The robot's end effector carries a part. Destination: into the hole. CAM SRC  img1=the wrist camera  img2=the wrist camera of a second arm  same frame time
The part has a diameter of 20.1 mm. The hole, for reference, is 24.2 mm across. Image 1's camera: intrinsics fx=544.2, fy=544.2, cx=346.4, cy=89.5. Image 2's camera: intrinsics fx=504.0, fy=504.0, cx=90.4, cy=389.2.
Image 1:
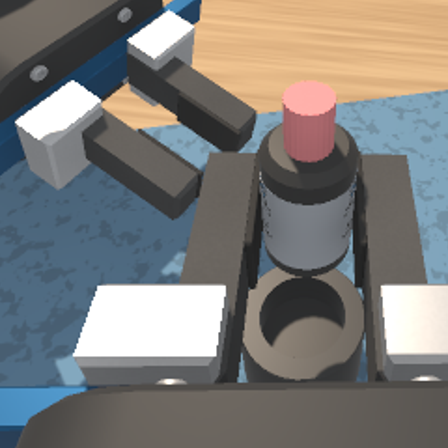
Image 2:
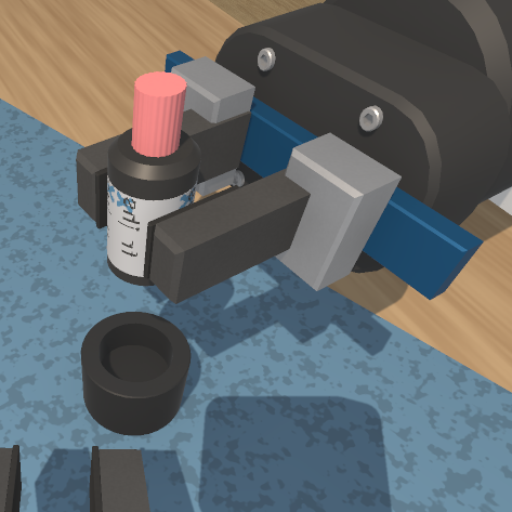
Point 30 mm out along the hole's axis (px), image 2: (141, 284)

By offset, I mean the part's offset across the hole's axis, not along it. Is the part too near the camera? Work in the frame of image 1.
Yes

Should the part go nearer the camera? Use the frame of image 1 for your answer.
No
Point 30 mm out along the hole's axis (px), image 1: (302, 251)
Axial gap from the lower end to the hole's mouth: 35 mm
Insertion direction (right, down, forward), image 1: [-0.05, 0.78, 0.62]
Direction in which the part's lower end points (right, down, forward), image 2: [0.02, 0.56, 0.83]
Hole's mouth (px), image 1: (302, 315)

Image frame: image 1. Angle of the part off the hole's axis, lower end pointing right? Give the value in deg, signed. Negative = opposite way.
0
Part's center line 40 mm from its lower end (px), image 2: (157, 113)
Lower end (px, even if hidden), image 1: (307, 243)
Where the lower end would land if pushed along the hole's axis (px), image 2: (137, 347)
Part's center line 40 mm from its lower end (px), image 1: (309, 119)
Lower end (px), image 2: (144, 264)
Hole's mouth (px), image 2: (135, 351)
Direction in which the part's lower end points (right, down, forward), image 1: [-0.05, 0.78, 0.63]
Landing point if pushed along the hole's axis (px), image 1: (306, 320)
